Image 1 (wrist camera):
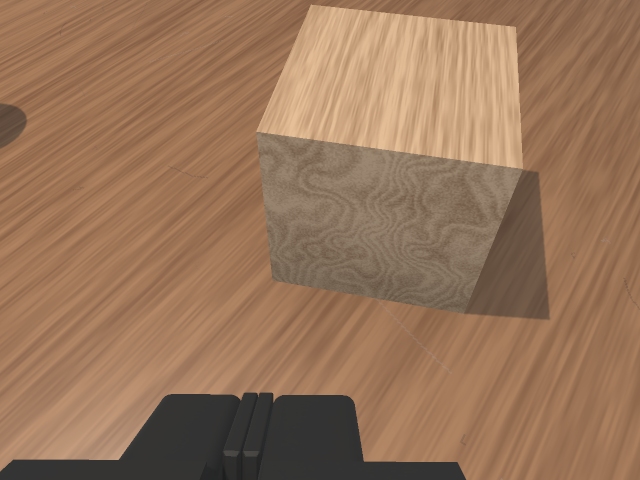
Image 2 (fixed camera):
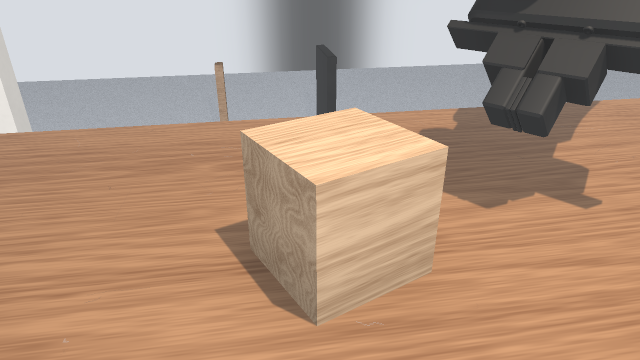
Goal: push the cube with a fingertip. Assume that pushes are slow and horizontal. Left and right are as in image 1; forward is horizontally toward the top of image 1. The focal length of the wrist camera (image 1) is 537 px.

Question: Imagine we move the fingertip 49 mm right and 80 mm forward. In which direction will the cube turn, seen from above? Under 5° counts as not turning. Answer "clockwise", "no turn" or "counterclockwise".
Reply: counterclockwise
